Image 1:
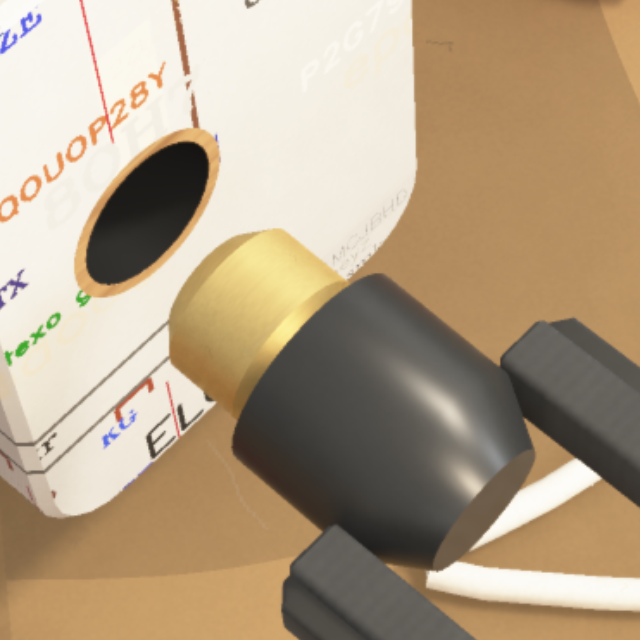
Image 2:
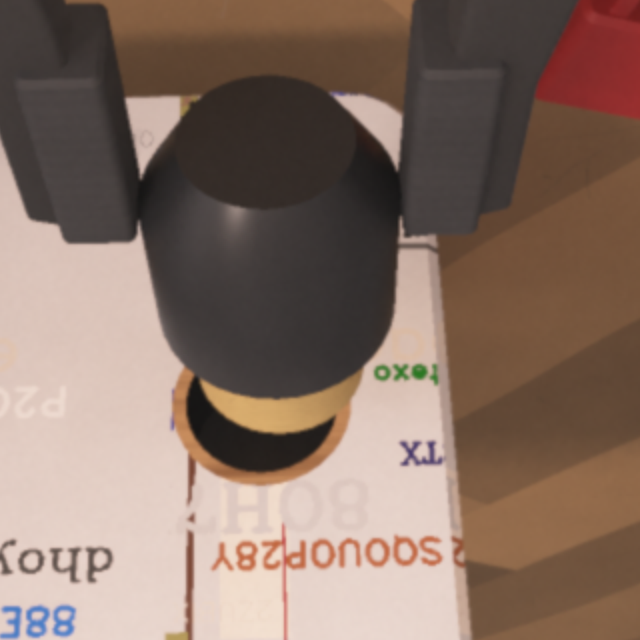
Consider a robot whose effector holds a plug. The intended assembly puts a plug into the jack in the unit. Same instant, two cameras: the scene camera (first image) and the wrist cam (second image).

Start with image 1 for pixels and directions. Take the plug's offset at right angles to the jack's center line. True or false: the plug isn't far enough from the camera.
True
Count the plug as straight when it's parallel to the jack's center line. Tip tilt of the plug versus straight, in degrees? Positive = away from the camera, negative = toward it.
-5°
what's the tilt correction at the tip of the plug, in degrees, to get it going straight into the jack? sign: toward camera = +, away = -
-5°
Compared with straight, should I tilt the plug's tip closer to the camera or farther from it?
Farther from the camera.
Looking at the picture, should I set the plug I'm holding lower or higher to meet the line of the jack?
higher
